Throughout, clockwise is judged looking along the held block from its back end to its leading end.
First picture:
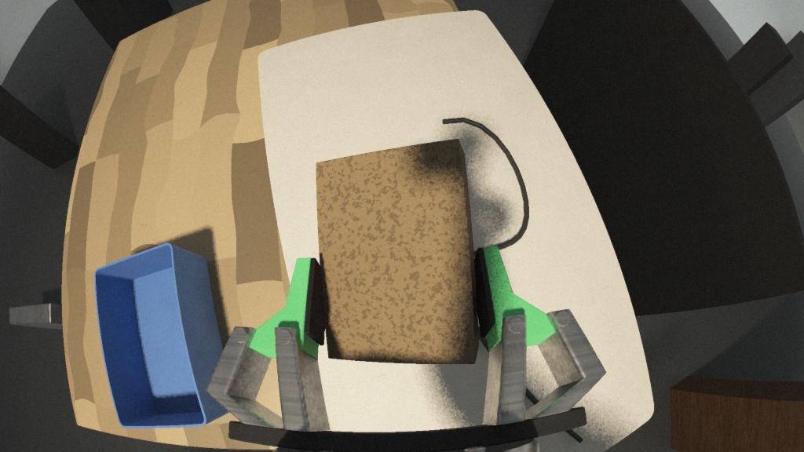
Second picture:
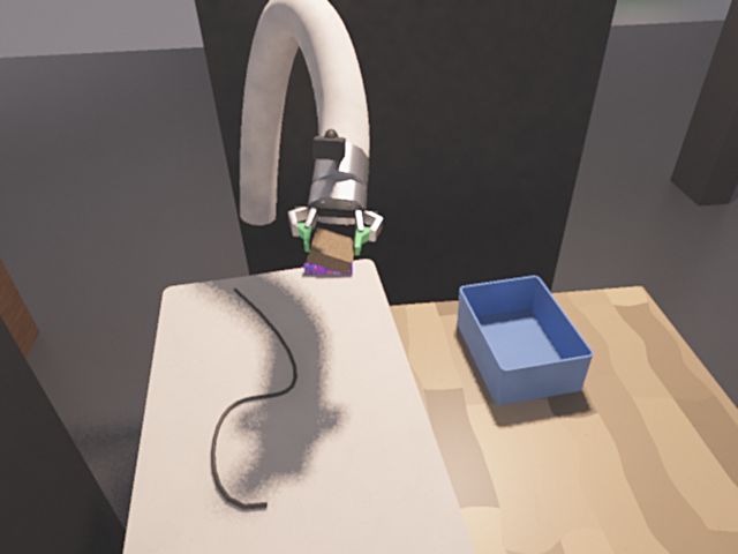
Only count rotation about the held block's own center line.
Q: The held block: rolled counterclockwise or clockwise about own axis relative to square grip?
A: Counterclockwise
